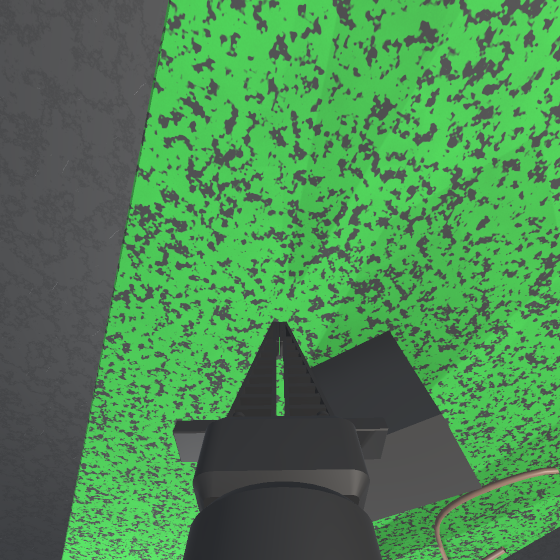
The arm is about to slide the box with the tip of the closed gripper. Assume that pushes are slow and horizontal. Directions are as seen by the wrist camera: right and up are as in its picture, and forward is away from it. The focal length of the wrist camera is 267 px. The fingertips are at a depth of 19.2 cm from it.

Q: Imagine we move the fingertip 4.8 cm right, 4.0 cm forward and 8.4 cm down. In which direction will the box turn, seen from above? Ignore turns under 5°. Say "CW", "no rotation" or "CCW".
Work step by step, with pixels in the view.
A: The push goes from (279, 328) to (335, 416).
In the view, it goes mostly down.
The center of mass is at (380, 421). Projected to the push's height, it's at (373, 403).
The push's line passes left of the center of mass.
Pushing down, left of the center of mass, turns it counterclockwise.
Answer: CCW

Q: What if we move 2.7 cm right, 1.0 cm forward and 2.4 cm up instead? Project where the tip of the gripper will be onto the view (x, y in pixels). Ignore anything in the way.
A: (315, 294)

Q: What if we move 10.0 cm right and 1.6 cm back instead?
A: (431, 333)

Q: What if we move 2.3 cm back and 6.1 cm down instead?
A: (279, 432)

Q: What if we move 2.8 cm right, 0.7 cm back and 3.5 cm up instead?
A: (320, 279)

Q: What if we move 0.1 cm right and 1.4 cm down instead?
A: (281, 348)

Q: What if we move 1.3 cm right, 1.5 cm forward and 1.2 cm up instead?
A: (295, 309)
